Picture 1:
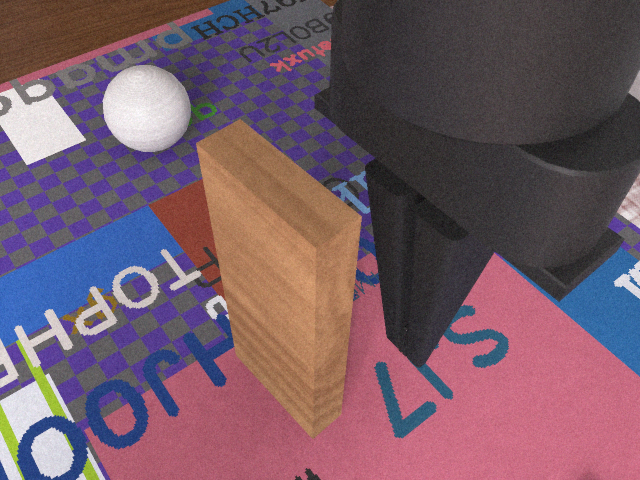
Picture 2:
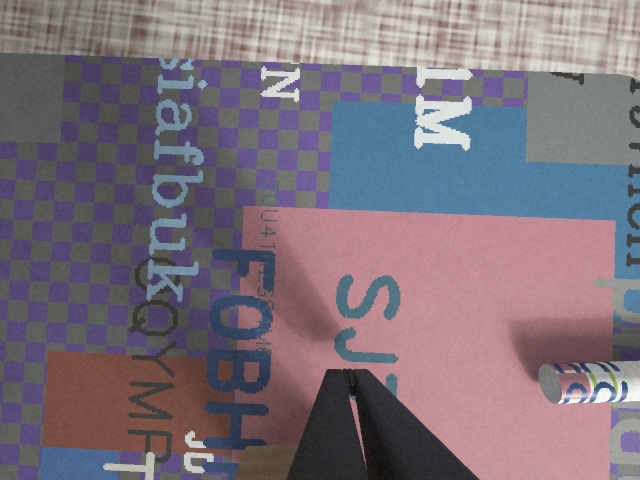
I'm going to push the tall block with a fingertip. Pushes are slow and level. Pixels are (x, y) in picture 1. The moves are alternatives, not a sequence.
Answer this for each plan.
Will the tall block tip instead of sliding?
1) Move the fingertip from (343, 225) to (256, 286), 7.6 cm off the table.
Yes.
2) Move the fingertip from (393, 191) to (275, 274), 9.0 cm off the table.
Yes.
